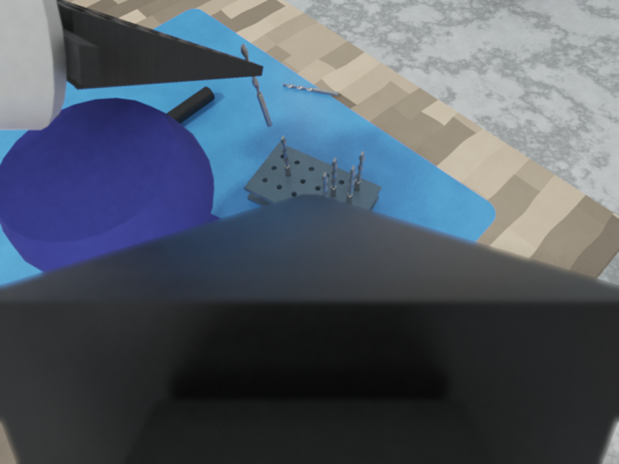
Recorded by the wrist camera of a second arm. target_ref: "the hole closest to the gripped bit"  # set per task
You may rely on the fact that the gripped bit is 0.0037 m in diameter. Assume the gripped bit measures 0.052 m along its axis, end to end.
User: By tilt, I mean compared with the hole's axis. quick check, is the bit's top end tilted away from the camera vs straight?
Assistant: yes

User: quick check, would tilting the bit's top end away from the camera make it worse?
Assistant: yes

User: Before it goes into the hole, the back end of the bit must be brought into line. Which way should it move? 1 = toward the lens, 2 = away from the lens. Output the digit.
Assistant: 1

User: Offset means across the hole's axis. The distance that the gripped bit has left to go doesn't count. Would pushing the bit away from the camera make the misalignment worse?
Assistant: Yes

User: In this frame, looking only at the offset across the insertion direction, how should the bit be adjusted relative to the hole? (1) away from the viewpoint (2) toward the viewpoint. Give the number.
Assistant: 2

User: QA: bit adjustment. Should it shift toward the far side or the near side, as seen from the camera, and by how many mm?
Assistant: Near side, 2.1 mm

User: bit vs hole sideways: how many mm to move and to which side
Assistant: 2.8 mm, left

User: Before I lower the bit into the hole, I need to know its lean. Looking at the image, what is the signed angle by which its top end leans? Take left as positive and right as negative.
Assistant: 7°

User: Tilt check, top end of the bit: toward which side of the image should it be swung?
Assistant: Right
